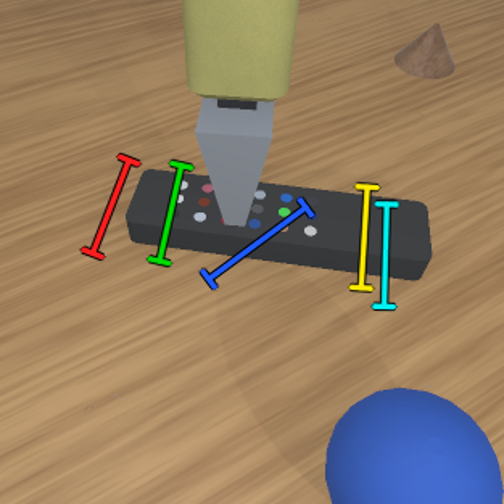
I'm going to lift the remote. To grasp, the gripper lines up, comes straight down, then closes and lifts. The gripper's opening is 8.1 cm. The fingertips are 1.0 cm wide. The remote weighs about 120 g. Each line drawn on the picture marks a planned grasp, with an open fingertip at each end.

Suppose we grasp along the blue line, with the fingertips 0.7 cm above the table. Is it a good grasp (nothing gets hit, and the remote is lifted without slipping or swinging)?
No.
